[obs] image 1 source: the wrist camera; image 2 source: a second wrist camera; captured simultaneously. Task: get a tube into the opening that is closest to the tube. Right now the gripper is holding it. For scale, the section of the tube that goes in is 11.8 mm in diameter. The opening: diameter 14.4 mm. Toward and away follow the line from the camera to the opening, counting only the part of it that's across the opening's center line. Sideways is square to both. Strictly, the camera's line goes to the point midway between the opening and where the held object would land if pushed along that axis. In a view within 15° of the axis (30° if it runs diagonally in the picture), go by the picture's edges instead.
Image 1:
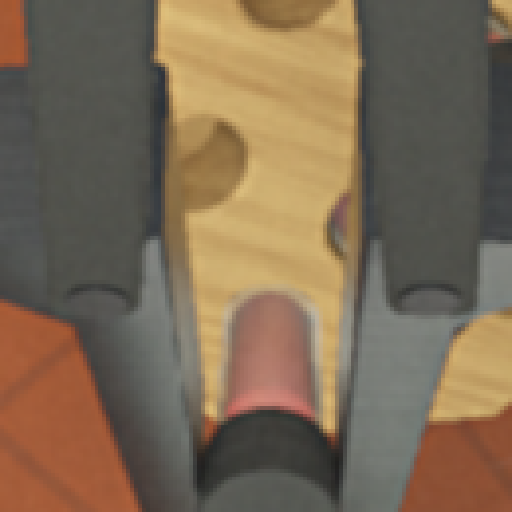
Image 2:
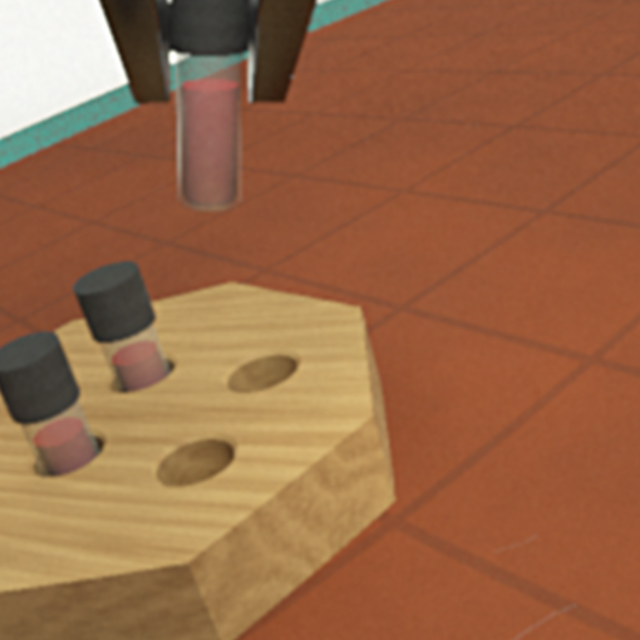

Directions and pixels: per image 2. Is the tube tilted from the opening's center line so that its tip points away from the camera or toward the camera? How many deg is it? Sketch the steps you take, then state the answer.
If it were straight, the tube would be seen about 73° from end-on
It's seen about 71° from end-on
Its back end leans 73 - 71 = 2° toward the camera, so its tip points away from the camera
Answer: Away, 2 deg
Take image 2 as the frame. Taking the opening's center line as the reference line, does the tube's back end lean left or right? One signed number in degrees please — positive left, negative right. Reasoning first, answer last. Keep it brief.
Tip at (210, 202)
30 mm back along its center line: (209, 43)
If it were straight, that would be at (160, 50)
The difference has a component of 48.7 px right
At about 5.62 px/mm, that's 48.7 / 5.62 = 8.7 mm
Its back end leans asin(8.7 / 30) = 17° that way, so its tip points left
Answer: -17
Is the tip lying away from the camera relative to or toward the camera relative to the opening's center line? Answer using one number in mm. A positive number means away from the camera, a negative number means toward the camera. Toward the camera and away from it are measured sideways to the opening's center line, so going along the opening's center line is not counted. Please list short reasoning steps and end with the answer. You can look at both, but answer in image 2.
Image 2: tip at (210, 202), opening at (261, 370)
Image 1: tip at (271, 320), opening at (199, 168)
Let g be the gap along the axis, d the offset away from image 2's camera, and s the offset to the right in image 2
s ≈ 0.6 mm
In image 2 it looks 32.5 mm out along the axis: 0.89 g + 0.46 d = 32.5
In image 1 it looks 20.4 mm out along the axis: 0.49 g + 0.82 d - 0.29 s = 20.4
Solving: g = 34.1 mm, d = 4.7 mm
Answer: 4.7
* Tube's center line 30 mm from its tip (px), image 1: (269, 466)
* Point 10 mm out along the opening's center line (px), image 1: (218, 200)
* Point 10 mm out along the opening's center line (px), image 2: (246, 326)
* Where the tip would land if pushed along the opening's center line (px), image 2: (260, 359)
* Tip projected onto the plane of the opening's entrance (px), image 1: (199, 196)
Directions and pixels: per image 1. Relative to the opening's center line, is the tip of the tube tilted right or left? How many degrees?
Right, 15 deg
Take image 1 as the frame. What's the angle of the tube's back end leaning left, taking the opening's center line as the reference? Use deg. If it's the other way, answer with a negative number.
15
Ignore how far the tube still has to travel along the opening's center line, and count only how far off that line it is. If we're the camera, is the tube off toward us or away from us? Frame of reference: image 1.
away from us
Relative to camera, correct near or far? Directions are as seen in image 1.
Near
